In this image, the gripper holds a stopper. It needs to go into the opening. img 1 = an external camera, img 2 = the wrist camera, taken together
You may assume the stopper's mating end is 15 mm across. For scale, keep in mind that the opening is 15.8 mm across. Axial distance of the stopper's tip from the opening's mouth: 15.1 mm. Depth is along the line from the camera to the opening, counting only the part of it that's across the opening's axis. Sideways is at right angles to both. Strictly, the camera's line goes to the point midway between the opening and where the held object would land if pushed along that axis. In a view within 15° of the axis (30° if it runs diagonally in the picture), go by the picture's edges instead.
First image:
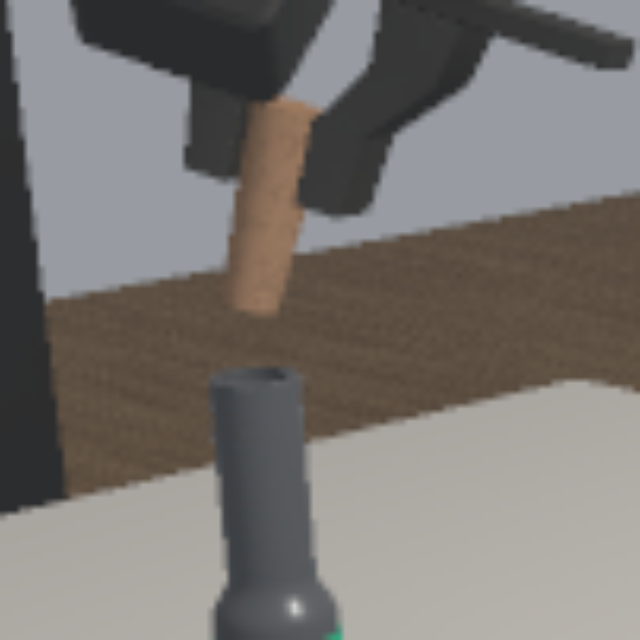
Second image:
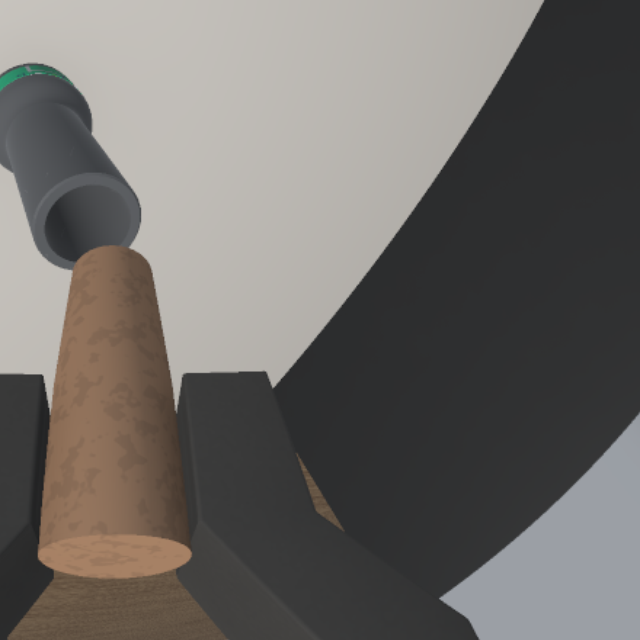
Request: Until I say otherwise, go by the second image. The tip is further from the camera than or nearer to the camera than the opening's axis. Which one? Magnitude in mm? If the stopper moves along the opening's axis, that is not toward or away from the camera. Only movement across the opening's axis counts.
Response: 0.8 mm further
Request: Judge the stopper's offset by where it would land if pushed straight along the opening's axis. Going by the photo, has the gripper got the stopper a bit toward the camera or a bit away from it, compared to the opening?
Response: A bit away from the camera, 0.8 mm.
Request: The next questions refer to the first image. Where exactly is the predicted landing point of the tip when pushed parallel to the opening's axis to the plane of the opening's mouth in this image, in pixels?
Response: [255, 375]
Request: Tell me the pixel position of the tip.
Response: [248, 305]
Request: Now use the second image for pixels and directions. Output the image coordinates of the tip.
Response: [112, 276]
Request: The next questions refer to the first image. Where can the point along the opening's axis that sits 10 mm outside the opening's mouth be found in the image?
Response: [249, 330]
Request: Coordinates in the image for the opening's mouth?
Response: [253, 376]
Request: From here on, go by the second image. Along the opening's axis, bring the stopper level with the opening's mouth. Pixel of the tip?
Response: [88, 229]
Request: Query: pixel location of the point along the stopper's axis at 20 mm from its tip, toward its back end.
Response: [113, 380]
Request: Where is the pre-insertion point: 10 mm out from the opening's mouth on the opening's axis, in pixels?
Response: [103, 254]
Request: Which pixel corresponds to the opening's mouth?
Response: [88, 225]
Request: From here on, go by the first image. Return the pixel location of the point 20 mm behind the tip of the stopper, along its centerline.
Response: [268, 214]
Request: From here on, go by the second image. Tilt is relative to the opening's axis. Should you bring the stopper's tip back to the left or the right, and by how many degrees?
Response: The left, 17.0°
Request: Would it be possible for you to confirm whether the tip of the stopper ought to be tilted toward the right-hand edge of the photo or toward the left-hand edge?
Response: It ought to be tilted toward the left-hand edge.
